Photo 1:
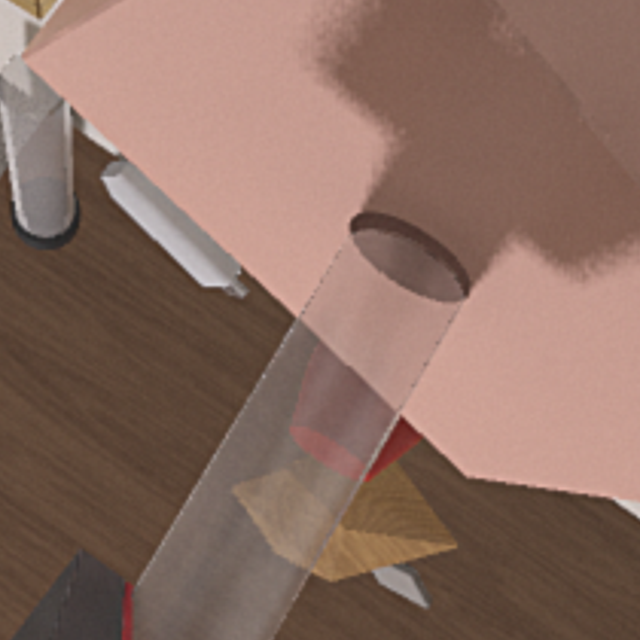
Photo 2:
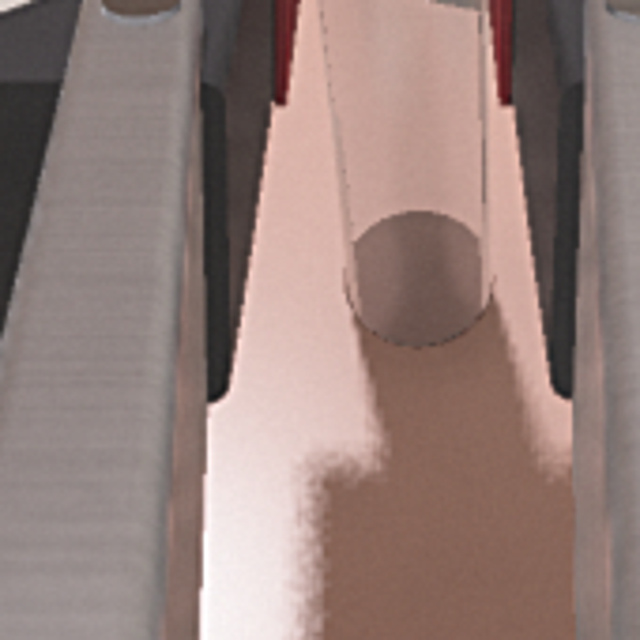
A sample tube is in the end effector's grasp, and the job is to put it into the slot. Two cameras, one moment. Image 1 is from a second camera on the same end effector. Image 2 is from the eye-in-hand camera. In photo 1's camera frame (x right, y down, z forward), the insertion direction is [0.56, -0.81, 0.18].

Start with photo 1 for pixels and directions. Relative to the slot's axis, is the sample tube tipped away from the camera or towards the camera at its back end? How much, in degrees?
1.2° towards
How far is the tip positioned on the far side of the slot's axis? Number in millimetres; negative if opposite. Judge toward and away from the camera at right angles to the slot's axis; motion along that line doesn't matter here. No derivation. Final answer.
-2
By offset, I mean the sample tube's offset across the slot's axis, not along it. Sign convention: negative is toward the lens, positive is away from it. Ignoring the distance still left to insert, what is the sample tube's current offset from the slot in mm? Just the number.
-2
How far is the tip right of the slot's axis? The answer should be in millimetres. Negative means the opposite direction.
0
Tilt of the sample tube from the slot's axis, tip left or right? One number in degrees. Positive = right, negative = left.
-3.2
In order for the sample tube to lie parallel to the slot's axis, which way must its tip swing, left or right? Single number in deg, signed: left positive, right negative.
-3.2
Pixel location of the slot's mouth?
(409, 258)
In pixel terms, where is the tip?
(406, 267)
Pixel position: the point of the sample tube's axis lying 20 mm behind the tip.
(325, 405)
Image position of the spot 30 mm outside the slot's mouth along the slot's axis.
(274, 458)
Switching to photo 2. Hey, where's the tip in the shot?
(420, 281)
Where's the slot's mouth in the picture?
(419, 276)
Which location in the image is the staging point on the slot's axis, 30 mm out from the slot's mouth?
(423, 101)
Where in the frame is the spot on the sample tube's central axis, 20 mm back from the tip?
(413, 172)
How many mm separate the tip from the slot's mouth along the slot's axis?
2 mm
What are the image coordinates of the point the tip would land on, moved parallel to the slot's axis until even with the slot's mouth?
(420, 292)
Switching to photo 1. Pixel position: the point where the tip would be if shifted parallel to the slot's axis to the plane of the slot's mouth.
(415, 254)
